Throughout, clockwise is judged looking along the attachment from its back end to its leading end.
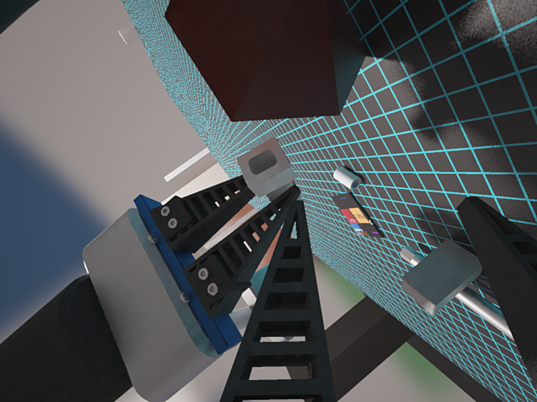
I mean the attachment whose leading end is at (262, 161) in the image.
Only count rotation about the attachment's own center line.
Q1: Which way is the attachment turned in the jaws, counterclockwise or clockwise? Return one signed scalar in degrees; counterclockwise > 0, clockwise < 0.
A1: 12.9
